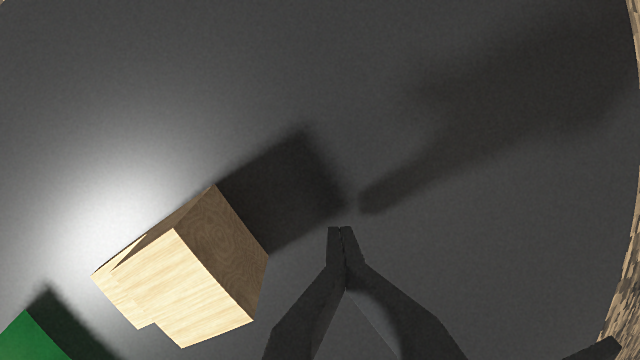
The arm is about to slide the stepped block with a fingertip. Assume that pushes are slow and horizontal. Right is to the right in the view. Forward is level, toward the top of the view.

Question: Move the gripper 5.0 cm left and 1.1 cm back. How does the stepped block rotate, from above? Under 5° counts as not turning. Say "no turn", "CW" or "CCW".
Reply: no turn

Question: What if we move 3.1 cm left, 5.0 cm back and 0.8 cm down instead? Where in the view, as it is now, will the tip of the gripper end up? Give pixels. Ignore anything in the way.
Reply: [276, 313]

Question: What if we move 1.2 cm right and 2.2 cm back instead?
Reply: [363, 280]
